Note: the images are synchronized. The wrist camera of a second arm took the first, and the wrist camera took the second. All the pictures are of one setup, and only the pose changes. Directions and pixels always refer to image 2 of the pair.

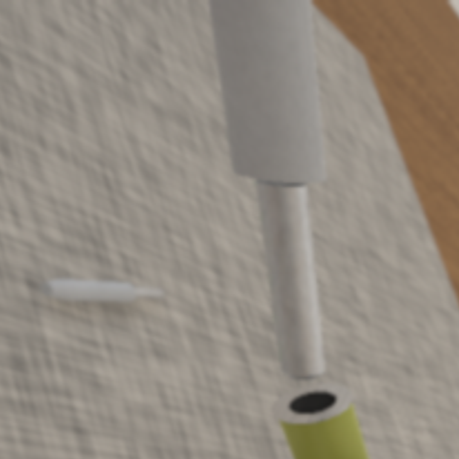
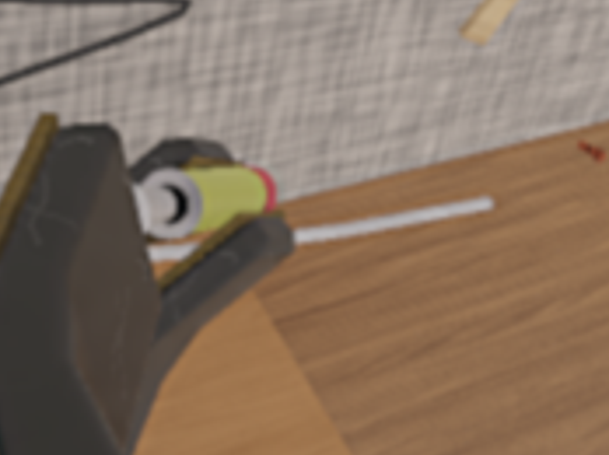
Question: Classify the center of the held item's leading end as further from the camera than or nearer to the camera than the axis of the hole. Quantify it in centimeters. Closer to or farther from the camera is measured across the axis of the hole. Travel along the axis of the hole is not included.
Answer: 0.0 cm
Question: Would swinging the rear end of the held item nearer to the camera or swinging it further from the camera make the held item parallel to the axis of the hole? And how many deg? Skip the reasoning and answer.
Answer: 12.6 degrees further
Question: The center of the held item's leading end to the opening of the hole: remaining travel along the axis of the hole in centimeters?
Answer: 0.3 cm

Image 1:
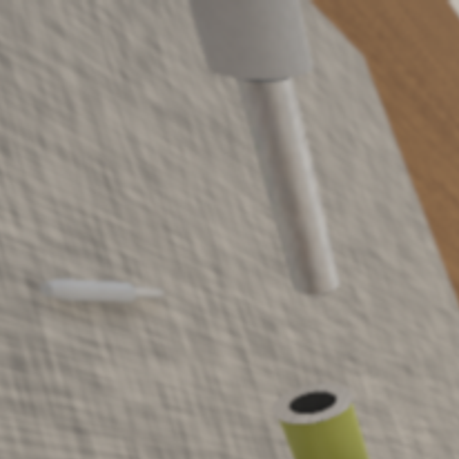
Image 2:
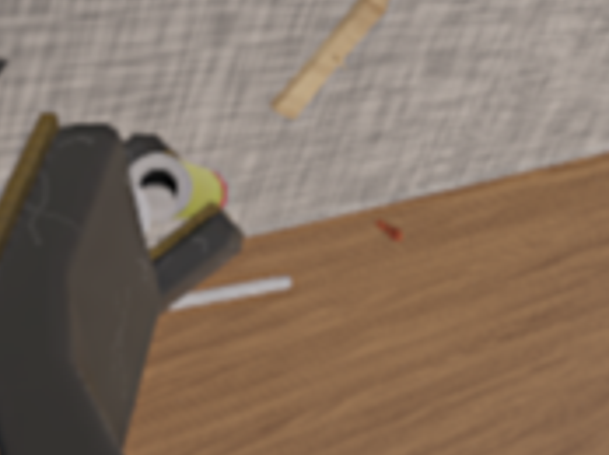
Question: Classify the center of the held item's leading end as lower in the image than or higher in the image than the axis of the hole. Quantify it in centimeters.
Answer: 0.2 cm lower
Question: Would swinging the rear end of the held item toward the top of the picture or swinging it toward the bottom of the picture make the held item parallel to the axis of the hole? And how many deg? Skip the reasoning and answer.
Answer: 4.6 degrees up
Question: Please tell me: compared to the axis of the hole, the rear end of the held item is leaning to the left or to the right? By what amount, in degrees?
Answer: 0.5 degrees right
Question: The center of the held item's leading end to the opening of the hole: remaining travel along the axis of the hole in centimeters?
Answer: 1.2 cm

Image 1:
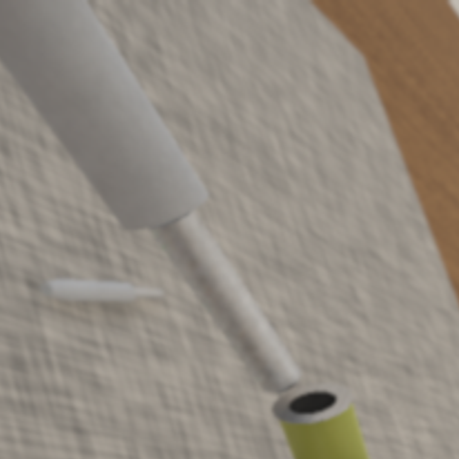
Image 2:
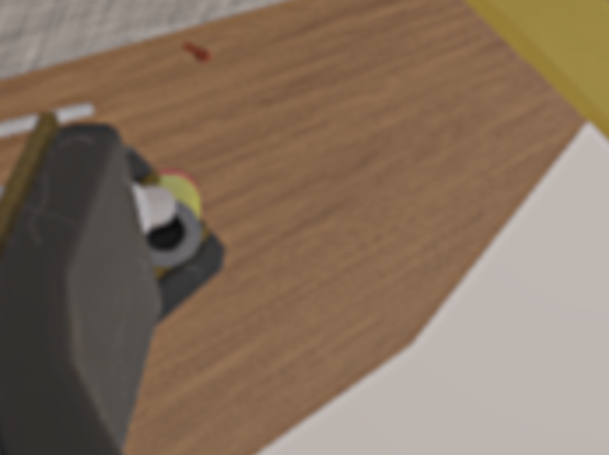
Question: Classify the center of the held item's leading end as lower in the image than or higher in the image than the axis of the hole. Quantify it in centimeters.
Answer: 0.3 cm higher
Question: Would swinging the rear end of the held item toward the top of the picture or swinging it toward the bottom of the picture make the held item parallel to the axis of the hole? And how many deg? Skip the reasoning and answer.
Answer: 7.2 degrees down
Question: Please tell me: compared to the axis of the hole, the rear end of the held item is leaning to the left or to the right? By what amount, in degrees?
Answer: 10.9 degrees left
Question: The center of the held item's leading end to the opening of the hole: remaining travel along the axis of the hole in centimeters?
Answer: 0.1 cm

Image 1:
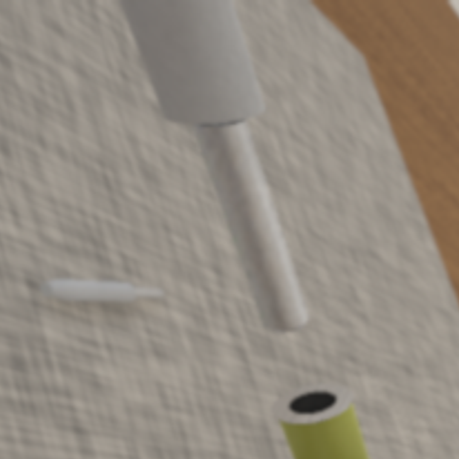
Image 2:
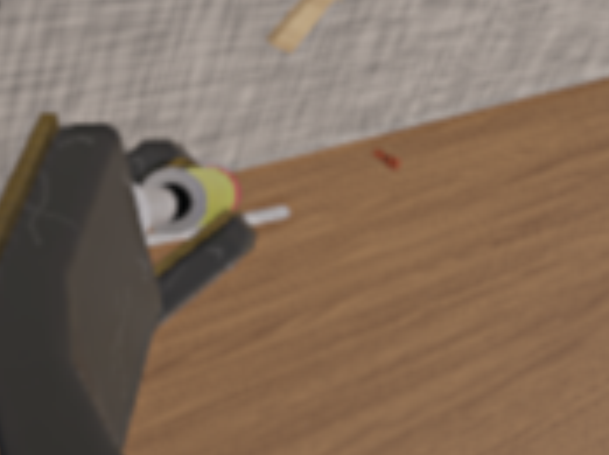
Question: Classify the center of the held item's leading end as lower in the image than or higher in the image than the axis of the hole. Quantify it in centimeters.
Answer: 0.0 cm
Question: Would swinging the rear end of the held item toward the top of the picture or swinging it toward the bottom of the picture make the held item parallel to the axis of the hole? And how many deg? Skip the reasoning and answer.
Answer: 0.1 degrees down
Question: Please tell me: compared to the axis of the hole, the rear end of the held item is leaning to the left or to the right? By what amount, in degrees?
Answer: 0.0 degrees
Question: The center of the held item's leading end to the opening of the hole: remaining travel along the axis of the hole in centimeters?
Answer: 0.8 cm

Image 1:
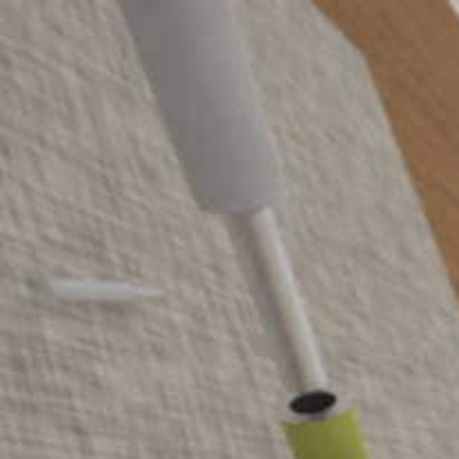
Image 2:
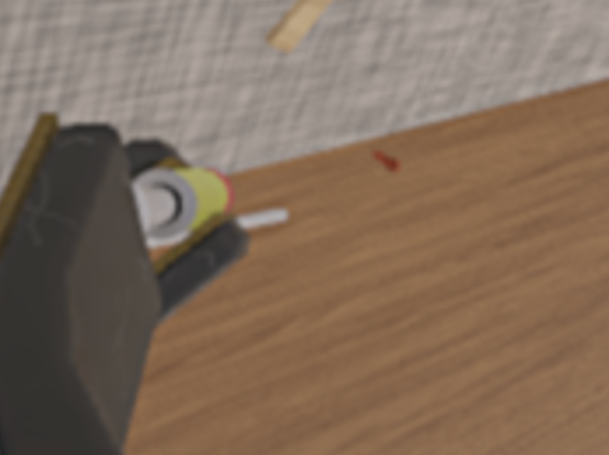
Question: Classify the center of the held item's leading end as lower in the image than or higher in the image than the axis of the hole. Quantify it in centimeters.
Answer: 0.0 cm
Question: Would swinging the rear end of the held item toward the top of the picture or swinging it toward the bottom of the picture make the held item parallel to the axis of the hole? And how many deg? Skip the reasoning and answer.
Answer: 0.0 degrees
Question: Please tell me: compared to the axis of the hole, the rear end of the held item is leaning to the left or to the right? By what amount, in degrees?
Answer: 0.0 degrees
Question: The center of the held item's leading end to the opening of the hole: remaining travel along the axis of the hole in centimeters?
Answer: 0.2 cm

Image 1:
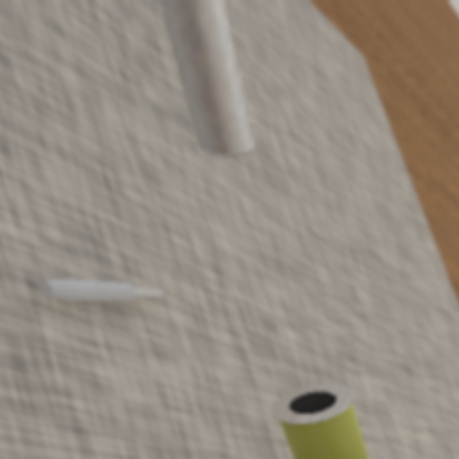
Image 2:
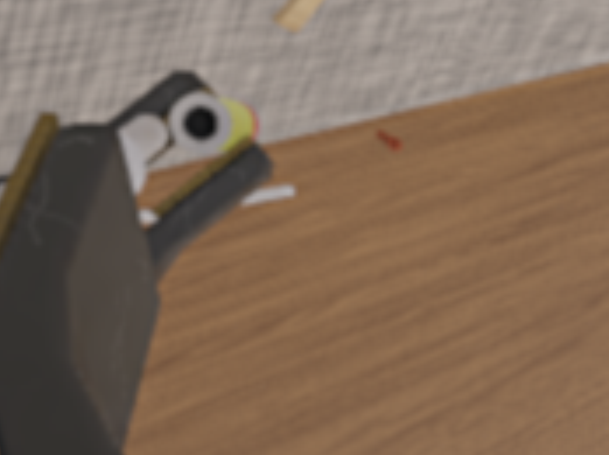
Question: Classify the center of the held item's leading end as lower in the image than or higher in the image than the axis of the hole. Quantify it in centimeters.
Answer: 0.1 cm lower
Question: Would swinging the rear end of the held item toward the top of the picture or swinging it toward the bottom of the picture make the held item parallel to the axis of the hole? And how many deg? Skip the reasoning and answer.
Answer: 10.5 degrees up
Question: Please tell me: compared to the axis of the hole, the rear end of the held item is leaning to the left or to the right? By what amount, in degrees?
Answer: 0.9 degrees right
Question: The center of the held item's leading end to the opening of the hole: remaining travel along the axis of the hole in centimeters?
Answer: 2.4 cm
